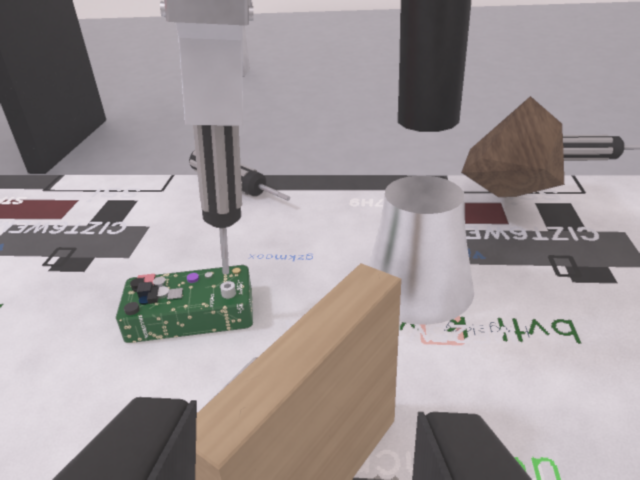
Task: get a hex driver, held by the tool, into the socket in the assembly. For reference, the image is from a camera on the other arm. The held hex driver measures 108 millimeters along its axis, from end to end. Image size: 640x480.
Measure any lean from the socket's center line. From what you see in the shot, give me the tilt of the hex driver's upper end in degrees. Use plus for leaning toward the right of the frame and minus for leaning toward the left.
5°

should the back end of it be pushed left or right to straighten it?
left

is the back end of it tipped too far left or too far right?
right
